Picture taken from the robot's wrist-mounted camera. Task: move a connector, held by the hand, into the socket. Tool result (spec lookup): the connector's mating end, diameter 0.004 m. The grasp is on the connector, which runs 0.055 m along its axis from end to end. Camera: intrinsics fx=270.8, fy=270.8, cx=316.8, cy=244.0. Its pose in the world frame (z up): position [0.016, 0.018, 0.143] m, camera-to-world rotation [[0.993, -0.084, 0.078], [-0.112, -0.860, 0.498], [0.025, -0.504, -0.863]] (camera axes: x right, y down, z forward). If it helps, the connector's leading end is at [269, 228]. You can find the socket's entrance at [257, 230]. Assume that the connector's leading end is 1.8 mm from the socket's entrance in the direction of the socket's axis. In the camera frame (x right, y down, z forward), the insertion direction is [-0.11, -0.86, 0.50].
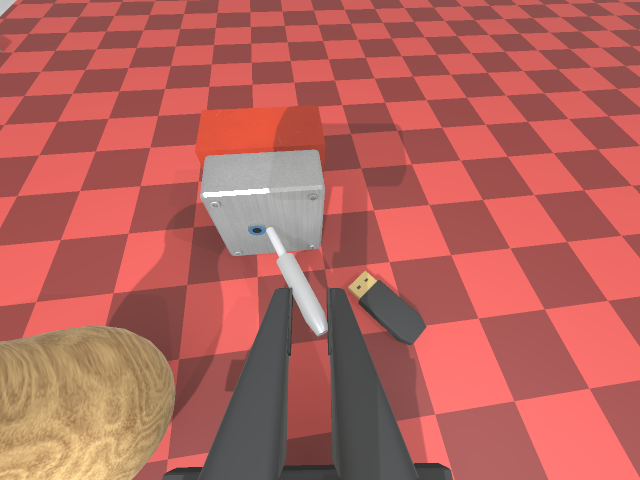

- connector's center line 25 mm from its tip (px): [291, 271]
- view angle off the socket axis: 56°
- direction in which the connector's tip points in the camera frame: [-0.46, -0.77, 0.43]
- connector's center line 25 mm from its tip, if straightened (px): [270, 276]
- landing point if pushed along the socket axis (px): [269, 225]
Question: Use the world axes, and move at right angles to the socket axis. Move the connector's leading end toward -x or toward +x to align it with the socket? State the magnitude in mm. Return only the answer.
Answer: -x, 6 mm
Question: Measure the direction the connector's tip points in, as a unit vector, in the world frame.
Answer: [-0.36, 0.93, 0.01]
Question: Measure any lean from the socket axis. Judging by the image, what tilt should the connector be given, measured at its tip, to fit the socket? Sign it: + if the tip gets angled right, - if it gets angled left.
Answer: 21°
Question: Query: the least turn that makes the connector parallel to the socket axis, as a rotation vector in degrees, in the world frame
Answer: [0, 0, -21]
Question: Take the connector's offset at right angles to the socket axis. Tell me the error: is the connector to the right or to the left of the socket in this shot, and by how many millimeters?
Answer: To the right, 6 millimeters
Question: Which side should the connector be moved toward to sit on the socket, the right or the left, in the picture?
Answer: left
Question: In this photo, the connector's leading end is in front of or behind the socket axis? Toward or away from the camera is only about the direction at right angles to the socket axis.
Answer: in front
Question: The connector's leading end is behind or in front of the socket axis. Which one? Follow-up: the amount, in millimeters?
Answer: in front, 4 mm
